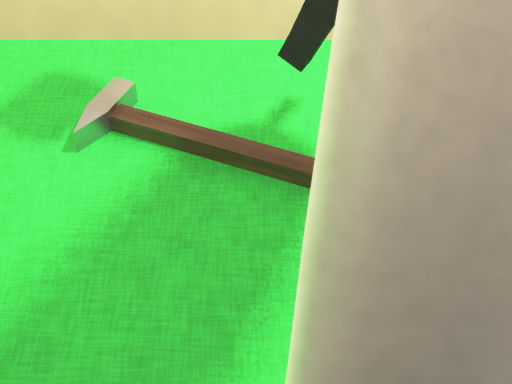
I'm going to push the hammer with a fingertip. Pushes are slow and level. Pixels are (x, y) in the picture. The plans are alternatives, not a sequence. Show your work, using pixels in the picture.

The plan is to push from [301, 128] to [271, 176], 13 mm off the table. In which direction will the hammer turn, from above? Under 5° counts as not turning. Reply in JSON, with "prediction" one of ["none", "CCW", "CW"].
Center of mass: [128, 116]
Looking along the push, its line passes 147 mm left of the center of mass.
Pushing on the left turns it clockwise.
Answer: {"prediction": "CW"}

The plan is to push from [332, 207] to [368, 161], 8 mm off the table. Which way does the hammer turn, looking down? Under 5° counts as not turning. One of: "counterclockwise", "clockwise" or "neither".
Center of mass: [128, 116]
Looking along the push, its line passes 204 mm right of the center of mass.
Pushing on the right turns it counterclockwise.
Answer: counterclockwise

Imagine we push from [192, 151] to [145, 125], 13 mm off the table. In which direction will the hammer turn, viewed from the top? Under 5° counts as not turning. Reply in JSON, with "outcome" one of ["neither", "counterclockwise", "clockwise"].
Center of mass: [128, 116]
Looking along the push, its line passes 1 mm left of the center of mass.
The fingertip meets that side 74° from head-on, so it slides along it, and the force ends up right of the center of mass.
That turns it counterclockwise.
Answer: {"outcome": "counterclockwise"}

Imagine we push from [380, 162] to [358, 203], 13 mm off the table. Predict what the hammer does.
Center of mass: [128, 116]
Looking along the push, its line passes 221 mm left of the center of mass.
Pushing on the left turns it clockwise.
Answer: It slides, and turns clockwise by about 10° (seen from above).

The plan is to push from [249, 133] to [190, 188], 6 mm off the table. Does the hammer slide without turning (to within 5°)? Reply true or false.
Center of mass: [128, 116]
Looking along the push, its line passes 99 mm left of the center of mass.
Pushing on the left turns it clockwise.
Answer: false

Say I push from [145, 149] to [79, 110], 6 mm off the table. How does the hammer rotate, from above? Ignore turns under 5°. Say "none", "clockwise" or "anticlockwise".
Center of mass: [128, 116]
Looking along the push, its line passes 18 mm left of the center of mass.
Pushing on the left turns it clockwise.
Answer: clockwise
